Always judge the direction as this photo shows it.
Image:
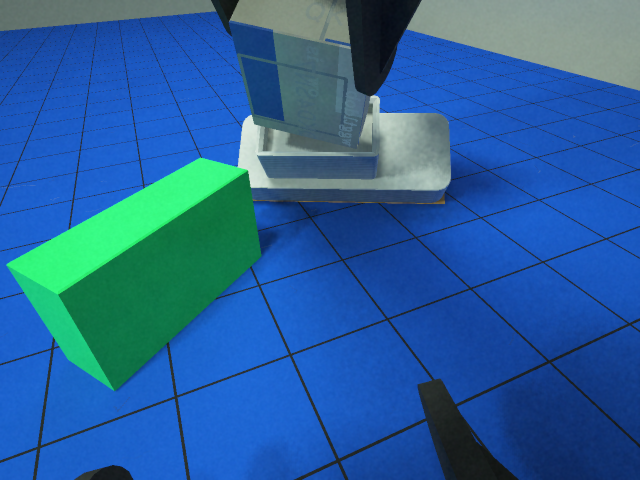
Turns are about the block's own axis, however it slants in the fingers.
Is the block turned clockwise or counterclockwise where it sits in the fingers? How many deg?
counterclockwise, 18 deg
